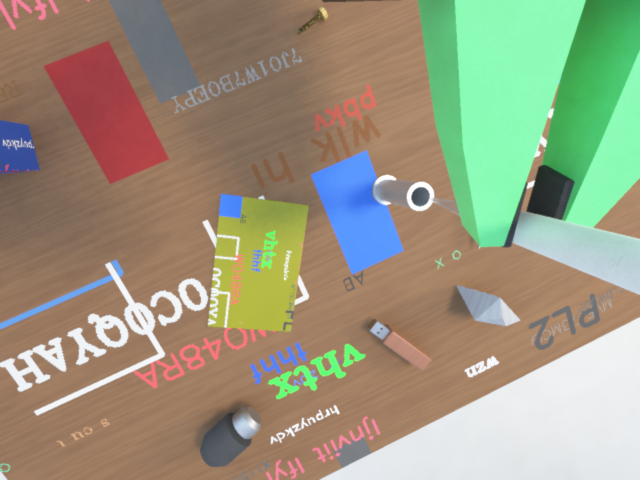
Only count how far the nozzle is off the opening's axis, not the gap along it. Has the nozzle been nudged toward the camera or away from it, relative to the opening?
Toward it

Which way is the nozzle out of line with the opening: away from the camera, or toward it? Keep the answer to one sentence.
It is out of line toward the camera.

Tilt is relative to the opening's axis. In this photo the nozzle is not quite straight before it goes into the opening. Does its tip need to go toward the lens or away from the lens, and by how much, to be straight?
Toward the lens, 8°

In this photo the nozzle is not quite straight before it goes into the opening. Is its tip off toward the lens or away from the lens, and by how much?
Away from the lens, 8°

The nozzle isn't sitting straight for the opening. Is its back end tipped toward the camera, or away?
Toward

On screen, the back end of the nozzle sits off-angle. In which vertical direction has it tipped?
Down

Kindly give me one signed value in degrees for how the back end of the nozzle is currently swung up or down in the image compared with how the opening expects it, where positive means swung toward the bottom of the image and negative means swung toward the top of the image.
+2°
